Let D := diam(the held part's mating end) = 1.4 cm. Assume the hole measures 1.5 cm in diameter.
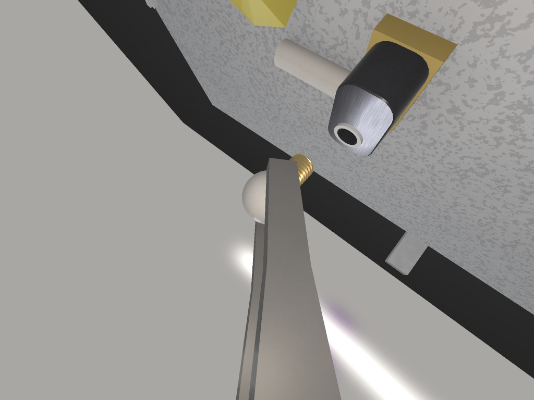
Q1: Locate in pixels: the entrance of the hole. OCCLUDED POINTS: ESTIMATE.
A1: (347, 136)
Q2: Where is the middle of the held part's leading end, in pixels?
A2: (302, 164)
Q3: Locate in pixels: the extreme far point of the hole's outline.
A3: (343, 141)
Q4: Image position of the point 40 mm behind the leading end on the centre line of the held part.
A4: (255, 210)
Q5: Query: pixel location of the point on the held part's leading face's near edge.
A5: (308, 157)
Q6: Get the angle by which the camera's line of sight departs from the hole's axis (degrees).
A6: 60.7°
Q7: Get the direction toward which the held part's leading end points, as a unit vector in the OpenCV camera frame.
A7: [0.61, -0.59, 0.52]
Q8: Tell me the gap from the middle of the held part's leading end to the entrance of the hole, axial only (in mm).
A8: 41.2 mm
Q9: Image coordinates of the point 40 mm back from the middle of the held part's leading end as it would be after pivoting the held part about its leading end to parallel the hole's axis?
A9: (255, 222)
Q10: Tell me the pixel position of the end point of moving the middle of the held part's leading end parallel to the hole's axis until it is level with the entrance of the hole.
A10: (348, 109)
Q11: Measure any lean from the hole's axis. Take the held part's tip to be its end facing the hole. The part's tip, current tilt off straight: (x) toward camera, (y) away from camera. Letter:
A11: y
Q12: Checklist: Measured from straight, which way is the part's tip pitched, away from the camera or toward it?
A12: The tip is pitched 25.5° away from the camera.
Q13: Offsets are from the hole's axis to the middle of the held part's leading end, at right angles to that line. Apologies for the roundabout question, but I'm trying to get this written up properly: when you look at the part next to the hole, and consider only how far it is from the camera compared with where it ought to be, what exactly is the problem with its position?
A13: It's too close to the camera
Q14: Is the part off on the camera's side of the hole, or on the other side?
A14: the camera's side
